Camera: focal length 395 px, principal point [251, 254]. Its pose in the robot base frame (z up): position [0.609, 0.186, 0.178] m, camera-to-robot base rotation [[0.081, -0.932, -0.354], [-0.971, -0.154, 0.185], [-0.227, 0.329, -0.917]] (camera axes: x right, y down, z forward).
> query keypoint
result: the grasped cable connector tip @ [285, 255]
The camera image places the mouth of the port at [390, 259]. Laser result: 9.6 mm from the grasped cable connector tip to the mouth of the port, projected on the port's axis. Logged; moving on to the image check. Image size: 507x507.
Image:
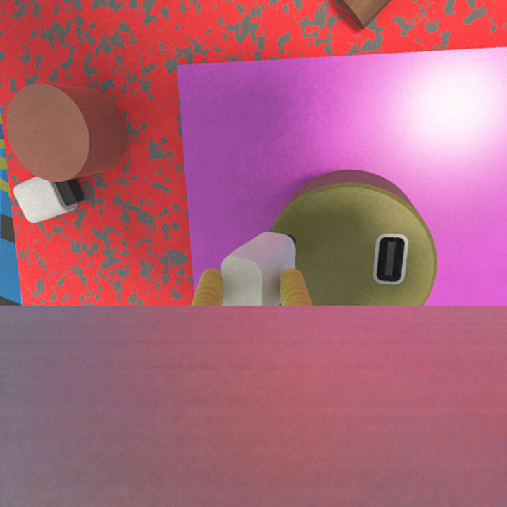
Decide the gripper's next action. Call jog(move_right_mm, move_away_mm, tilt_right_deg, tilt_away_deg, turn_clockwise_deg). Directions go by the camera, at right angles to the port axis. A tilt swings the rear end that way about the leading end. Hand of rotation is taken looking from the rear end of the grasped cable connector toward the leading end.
jog(35.4, 1.8, 15, -2, -1)
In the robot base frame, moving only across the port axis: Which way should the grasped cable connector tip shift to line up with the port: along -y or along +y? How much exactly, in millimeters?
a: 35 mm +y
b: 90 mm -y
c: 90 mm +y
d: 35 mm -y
d
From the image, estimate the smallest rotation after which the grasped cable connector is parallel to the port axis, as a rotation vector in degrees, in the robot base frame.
[15, 3, 0]
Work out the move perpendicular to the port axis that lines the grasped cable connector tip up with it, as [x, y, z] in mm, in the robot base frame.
[1.1, -35.4, 0.0]
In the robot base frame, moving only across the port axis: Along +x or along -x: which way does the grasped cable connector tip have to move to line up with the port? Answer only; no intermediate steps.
+x
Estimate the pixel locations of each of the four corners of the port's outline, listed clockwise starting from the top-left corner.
[379, 236], [405, 237], [400, 282], [375, 280]
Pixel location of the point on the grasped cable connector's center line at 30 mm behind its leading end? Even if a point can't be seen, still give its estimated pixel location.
[241, 290]
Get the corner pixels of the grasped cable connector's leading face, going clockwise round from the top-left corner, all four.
[275, 232], [296, 235], [295, 278], [275, 274]
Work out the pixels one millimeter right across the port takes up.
3.0
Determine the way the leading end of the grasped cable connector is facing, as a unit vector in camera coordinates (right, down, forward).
[0.48, -0.33, 0.82]
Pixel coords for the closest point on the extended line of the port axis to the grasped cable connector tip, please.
[393, 269]
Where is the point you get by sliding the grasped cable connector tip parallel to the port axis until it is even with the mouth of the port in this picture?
[289, 247]
